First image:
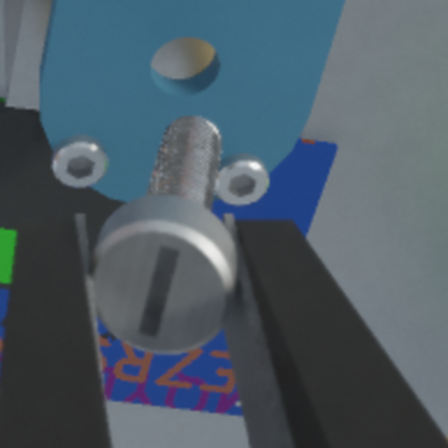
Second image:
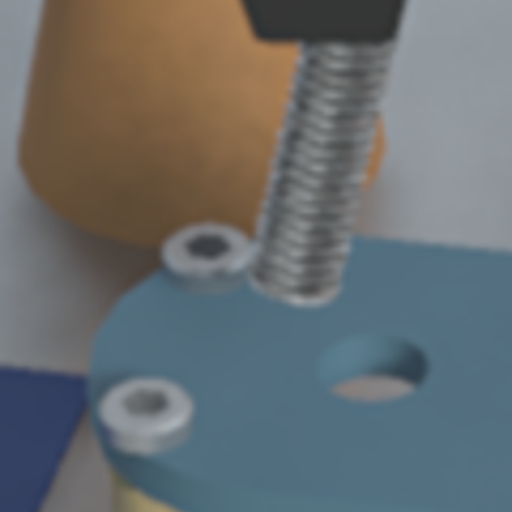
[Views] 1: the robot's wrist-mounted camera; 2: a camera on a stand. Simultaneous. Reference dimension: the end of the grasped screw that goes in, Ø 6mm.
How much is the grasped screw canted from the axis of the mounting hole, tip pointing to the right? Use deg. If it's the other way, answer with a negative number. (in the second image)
-14

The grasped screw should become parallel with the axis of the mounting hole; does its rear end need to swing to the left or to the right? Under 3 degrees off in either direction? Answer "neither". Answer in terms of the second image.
left

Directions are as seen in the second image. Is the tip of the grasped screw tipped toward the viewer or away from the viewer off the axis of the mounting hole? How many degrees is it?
13 degrees toward

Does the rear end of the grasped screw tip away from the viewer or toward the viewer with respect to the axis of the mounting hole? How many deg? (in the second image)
13 degrees away

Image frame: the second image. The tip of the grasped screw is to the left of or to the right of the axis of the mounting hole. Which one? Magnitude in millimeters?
5 mm left

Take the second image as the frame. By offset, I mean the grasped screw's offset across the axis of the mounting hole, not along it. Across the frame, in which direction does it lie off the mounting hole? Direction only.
left

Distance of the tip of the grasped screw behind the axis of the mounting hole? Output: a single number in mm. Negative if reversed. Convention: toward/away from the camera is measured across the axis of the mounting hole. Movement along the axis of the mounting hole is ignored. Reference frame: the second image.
0
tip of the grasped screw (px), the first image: (192, 142)
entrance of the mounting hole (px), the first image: (185, 67)
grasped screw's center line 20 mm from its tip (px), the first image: (172, 228)
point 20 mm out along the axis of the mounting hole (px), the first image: (217, 186)
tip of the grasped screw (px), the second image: (291, 287)
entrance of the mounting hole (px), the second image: (372, 367)
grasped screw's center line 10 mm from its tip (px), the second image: (325, 140)
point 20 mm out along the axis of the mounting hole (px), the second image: (366, 100)
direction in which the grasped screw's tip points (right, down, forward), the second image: [-0.23, 0.88, 0.41]
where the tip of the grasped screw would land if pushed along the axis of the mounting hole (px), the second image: (293, 367)
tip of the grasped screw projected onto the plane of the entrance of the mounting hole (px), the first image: (183, 107)
